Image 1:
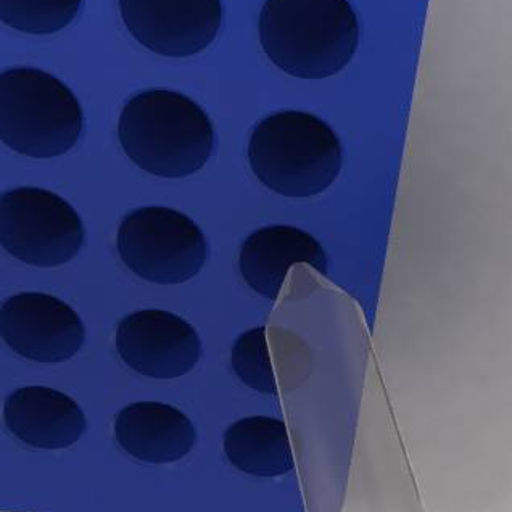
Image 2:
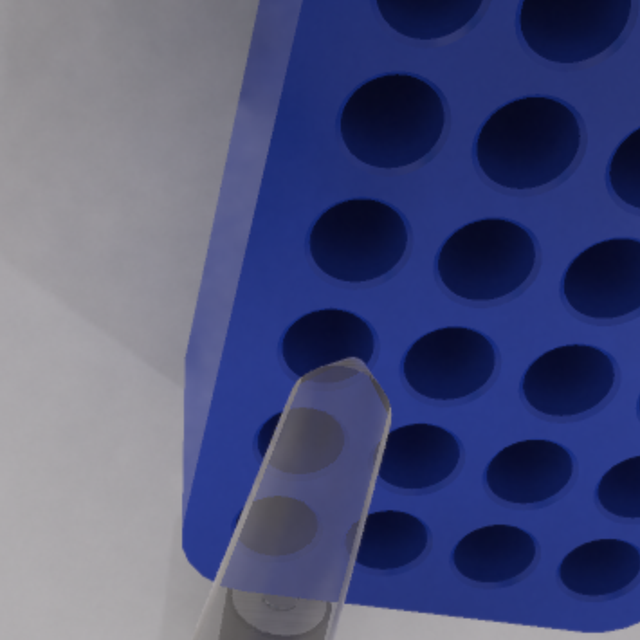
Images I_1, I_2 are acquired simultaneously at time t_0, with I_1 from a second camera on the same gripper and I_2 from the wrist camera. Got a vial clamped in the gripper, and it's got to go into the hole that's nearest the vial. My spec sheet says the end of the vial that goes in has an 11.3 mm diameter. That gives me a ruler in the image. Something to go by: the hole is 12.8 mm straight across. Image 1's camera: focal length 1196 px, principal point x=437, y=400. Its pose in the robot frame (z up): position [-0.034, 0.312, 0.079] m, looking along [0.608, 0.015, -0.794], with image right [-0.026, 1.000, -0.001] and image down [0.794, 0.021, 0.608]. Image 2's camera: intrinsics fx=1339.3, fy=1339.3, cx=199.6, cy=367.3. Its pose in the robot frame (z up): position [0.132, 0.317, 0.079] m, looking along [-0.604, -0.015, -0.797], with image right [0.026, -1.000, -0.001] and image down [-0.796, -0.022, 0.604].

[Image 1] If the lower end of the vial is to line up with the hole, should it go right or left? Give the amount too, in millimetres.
Left, 3.4 mm
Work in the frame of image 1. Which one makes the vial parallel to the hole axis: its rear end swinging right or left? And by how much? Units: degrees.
Left, 16°
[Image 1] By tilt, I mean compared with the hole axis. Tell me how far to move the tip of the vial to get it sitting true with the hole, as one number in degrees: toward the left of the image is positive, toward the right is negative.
-16°
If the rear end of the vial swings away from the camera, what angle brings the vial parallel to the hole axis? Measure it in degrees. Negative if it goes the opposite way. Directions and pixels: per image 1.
-5
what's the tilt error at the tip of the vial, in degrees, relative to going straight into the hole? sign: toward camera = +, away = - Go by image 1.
+5°
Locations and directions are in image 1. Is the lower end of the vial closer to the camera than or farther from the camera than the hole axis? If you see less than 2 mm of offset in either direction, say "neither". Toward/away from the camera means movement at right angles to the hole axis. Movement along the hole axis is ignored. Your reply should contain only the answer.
neither
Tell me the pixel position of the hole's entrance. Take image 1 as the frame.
x=294, y=157
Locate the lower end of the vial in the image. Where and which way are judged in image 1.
x=299, y=271
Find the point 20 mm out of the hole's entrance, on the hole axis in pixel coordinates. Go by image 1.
x=278, y=230
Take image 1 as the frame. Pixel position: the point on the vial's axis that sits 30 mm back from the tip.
x=350, y=456
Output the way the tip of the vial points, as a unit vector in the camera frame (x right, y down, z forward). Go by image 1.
[-0.25, -0.70, 0.67]
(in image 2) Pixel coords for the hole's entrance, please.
x=358, y=244
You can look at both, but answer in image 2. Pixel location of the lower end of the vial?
x=353, y=368
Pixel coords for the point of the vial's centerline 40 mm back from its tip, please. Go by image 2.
x=284, y=577
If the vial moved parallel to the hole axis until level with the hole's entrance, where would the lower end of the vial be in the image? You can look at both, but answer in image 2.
x=334, y=238
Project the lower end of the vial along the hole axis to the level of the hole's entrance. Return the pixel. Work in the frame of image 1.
x=318, y=164
